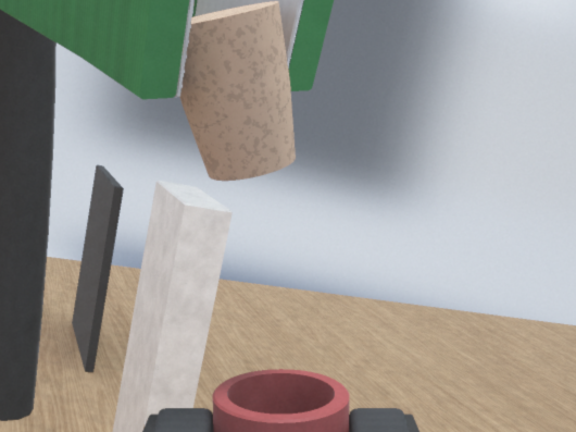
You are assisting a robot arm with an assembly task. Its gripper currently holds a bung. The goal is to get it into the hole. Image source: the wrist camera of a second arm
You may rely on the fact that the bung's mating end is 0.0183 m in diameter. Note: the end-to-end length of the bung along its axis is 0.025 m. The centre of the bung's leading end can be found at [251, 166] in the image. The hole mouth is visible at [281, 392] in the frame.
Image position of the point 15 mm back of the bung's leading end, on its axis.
[232, 78]
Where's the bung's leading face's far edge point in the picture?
[251, 155]
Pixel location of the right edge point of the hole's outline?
[334, 391]
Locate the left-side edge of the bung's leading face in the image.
[208, 174]
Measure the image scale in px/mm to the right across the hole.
5.6
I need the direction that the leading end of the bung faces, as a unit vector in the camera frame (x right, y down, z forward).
[0.19, 0.89, 0.42]
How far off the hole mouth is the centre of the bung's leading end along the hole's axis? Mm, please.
39.3 mm
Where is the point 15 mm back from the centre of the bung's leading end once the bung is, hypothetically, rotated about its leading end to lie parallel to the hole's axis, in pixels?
[250, 75]
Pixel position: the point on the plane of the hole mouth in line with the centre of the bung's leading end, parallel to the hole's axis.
[254, 378]
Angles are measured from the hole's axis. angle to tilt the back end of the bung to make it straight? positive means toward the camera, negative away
-9.3°
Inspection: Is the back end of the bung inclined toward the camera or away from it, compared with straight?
The back end is inclined 9.3° toward the camera.
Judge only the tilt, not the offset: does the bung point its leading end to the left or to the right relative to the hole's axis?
right
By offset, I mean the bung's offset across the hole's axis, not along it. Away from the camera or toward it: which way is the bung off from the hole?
away
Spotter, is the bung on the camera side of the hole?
No
